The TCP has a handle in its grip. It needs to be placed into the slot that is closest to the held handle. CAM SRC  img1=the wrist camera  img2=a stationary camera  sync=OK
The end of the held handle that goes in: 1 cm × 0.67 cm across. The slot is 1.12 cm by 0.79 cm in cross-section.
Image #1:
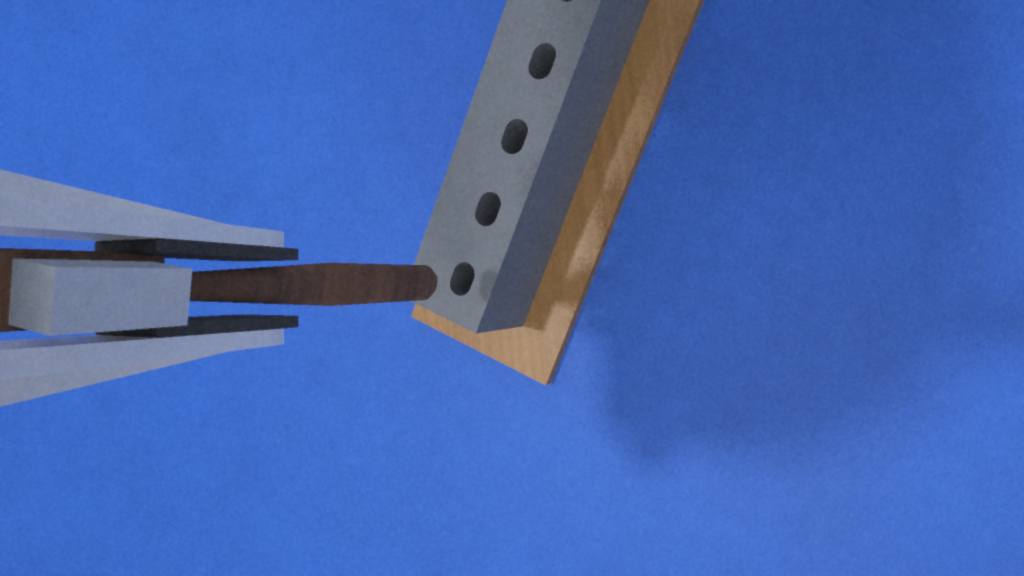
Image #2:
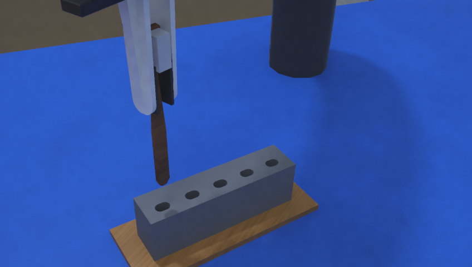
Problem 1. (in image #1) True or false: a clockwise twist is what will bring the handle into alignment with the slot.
True
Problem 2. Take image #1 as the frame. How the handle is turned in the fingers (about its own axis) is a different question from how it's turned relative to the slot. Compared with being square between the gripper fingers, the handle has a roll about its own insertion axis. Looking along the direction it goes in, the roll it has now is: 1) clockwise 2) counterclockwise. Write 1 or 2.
1
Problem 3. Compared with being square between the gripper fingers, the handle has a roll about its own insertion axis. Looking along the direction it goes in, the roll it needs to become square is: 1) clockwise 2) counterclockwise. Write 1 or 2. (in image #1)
2
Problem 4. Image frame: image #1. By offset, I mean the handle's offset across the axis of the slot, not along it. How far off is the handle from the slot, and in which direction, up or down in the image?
1 mm down
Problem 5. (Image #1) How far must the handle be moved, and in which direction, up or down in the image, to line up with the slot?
1 mm up
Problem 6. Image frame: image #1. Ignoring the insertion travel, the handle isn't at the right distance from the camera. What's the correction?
Move it farther from the camera.
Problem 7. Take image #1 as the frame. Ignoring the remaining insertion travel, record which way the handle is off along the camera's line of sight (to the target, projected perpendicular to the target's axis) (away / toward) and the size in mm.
Toward, 4 mm
